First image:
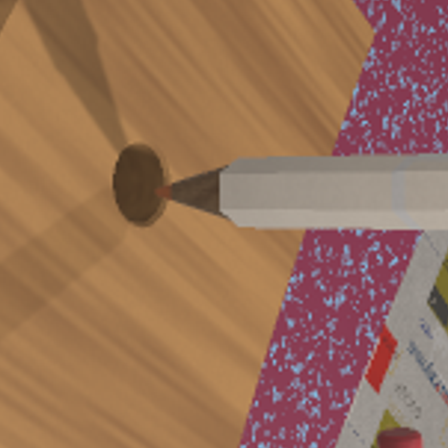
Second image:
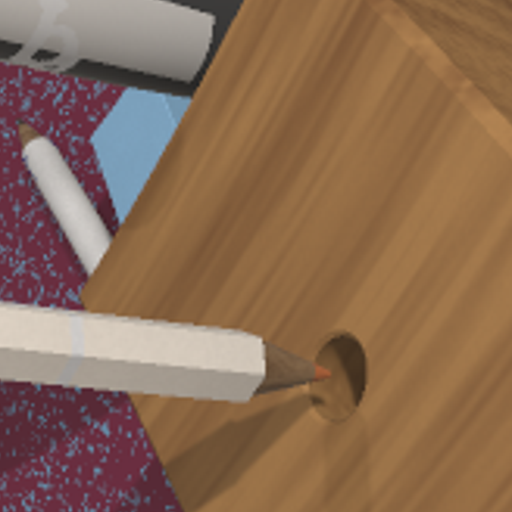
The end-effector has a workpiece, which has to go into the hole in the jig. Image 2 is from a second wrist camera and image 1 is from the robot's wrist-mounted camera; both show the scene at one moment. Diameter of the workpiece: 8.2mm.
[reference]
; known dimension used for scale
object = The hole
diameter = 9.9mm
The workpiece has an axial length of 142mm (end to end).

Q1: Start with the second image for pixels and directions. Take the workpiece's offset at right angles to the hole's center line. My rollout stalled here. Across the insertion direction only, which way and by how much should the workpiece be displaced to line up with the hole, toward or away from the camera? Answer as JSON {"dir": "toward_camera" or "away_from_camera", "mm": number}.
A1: {"dir": "away_from_camera", "mm": 1.1}

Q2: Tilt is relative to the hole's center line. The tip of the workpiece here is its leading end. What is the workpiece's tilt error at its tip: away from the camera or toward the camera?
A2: The tip is off by 1.6° toward the camera.

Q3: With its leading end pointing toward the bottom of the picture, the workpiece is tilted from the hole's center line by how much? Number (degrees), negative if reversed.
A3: -1.4

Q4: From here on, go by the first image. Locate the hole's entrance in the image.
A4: (142, 182)

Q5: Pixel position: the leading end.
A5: (157, 191)

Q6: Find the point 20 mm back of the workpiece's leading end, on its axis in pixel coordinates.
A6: (279, 192)

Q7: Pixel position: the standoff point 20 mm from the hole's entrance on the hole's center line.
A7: (265, 187)

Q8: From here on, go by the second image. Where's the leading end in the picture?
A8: (328, 374)

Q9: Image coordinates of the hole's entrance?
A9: (334, 378)

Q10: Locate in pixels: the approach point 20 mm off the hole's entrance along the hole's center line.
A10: (212, 361)

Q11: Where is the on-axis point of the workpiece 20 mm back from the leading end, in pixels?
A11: (200, 361)

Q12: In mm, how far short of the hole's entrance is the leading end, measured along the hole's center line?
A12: 2.2 mm

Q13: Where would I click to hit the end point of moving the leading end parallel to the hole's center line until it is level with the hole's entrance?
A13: (341, 376)

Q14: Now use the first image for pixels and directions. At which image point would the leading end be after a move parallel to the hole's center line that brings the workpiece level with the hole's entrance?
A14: (144, 191)

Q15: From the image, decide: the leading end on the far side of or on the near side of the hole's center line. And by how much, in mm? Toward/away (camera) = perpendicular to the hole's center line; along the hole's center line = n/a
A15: 0.4 mm to the far side

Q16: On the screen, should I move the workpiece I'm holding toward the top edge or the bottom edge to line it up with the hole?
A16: top

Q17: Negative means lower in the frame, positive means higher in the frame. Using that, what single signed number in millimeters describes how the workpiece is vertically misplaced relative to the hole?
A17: -1.0 mm
